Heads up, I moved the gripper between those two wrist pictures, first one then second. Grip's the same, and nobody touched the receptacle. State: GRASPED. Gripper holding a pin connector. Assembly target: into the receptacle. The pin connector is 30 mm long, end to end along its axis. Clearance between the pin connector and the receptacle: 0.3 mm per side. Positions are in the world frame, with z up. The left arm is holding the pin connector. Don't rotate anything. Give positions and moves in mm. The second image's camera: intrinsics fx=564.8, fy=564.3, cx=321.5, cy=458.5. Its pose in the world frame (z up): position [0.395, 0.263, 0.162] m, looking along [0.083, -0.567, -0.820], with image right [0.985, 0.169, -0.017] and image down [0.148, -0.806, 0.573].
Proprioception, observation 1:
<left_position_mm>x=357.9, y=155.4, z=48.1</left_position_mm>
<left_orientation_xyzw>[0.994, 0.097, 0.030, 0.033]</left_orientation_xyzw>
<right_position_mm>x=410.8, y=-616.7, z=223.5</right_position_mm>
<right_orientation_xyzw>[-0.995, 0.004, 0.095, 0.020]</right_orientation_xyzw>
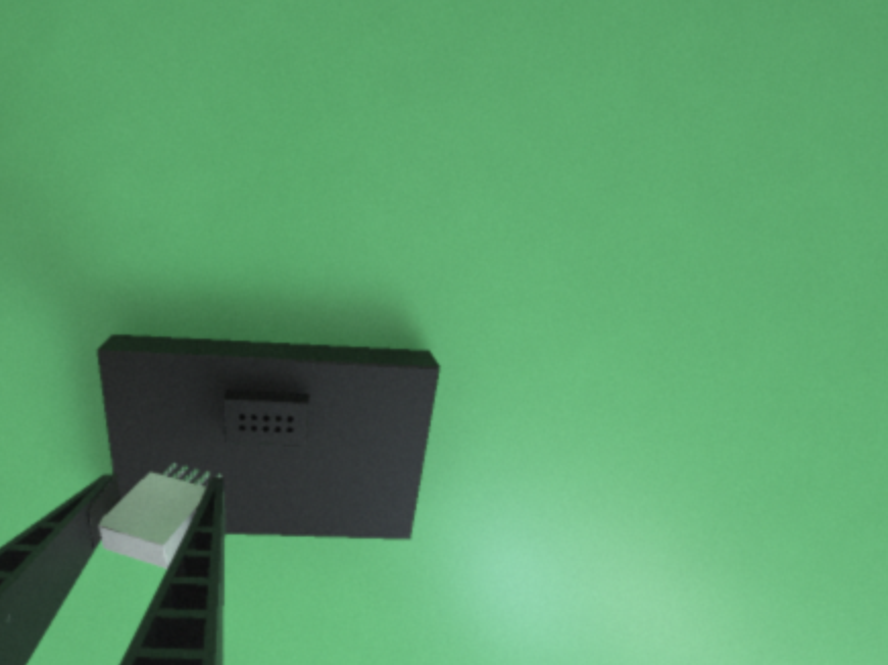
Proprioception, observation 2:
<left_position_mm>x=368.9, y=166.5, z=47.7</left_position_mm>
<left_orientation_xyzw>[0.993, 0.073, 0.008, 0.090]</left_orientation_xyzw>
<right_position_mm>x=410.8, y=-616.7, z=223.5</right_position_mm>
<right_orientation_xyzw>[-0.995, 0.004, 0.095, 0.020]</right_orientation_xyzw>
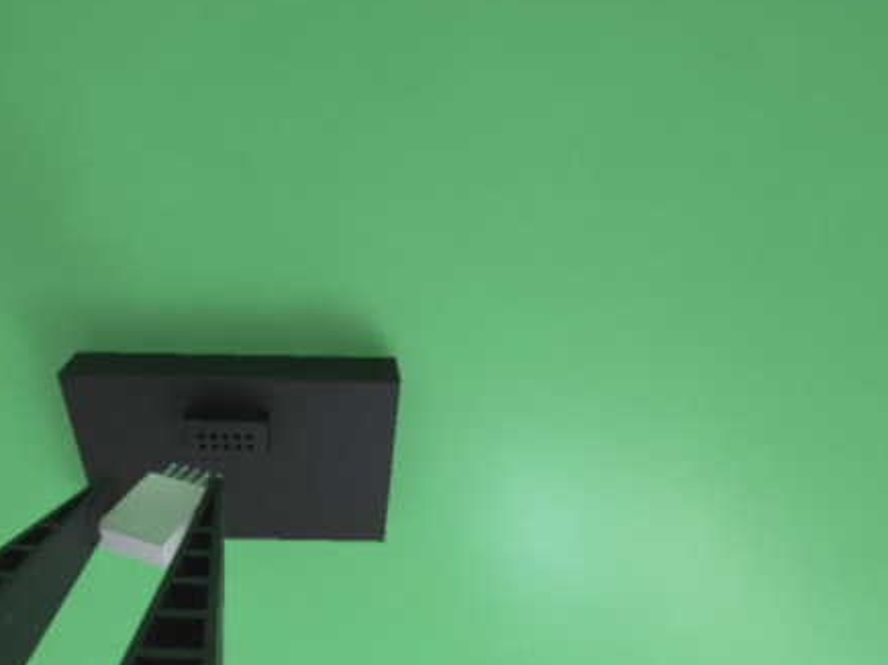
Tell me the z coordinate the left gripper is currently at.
47.7 mm
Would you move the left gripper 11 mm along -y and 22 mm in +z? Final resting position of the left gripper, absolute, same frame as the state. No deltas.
x=368.9, y=155.5, z=69.7
